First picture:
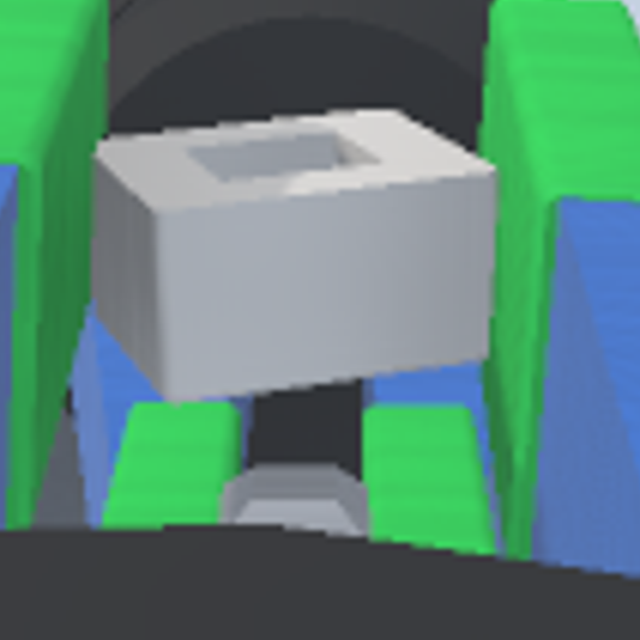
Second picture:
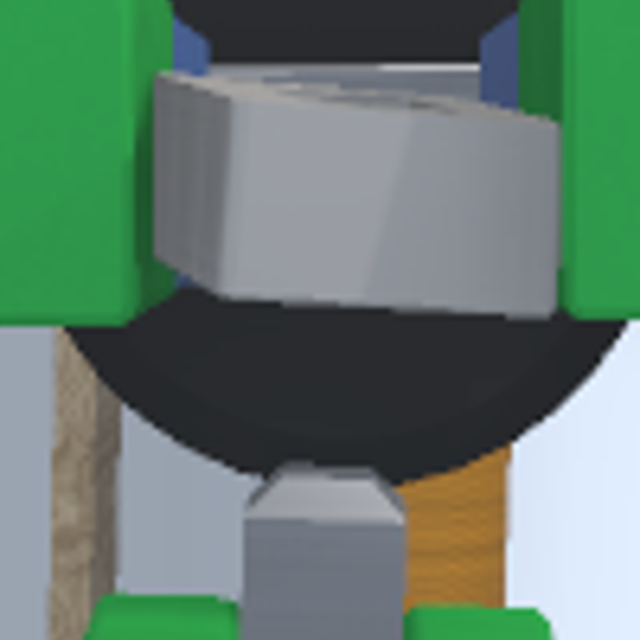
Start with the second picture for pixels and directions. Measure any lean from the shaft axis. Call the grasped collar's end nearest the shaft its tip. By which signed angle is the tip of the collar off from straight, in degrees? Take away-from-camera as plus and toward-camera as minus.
+3°
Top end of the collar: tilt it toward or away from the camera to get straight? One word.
away
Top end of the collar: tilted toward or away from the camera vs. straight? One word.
toward
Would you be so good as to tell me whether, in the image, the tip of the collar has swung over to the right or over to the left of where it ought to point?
It has swung 3° over to the left.
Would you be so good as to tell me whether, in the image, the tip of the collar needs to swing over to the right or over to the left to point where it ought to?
It needs to swing 3° over to the right.
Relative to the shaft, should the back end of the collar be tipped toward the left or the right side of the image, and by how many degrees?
Toward the left side, 3 degrees
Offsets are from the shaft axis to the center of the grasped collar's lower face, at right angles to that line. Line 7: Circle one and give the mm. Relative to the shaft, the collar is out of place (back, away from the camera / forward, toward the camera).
Back, away from the camera, 3.6 mm
